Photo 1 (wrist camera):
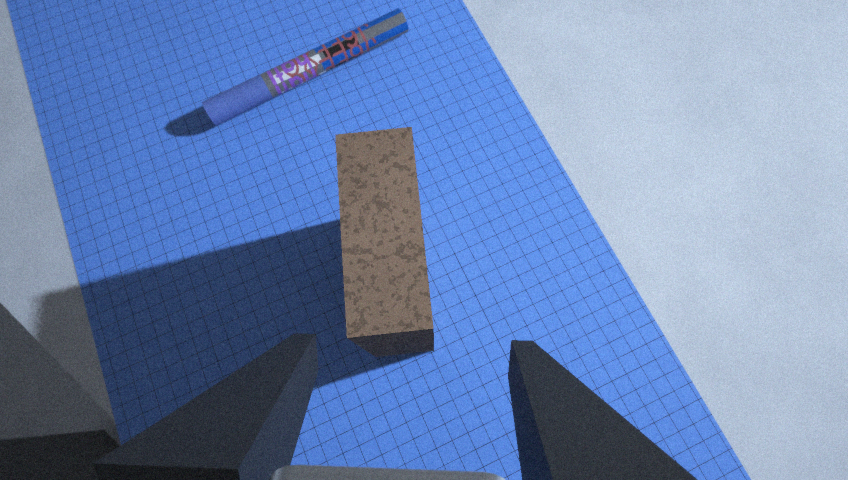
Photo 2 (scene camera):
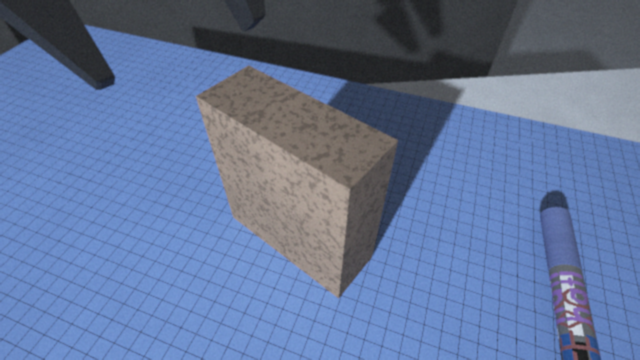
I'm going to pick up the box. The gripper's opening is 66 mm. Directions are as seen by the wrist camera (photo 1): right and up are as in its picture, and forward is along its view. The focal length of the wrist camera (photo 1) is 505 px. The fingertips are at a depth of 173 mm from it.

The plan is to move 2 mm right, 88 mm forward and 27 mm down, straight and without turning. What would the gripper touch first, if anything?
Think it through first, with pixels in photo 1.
Path of the gripper's tip: (412, 354) to (420, 368)
Height above the table: 110 mm to 17 mm
Nothing is in the way.
Answer: Nothing
